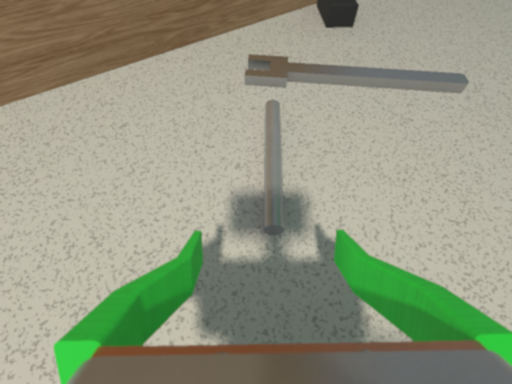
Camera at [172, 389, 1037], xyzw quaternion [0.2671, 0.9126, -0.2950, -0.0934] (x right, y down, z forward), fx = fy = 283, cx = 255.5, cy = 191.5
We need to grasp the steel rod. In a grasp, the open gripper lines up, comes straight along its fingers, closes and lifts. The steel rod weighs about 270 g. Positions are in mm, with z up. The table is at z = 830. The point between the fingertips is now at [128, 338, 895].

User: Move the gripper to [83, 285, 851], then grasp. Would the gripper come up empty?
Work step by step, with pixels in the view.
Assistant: Open fingertips: [230, 192] and [318, 191]
Their height above the table: 21 mm
Way in: clear.
The fingers overlap it by 5 mm from their tips.
They meet a corner or a slope.
That's too steep for friction to hold.
Answer: Yes

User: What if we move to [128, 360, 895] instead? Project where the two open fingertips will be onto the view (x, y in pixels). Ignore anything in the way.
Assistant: [222, 281] and [364, 279]

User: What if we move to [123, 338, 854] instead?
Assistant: [218, 270] and [325, 269]
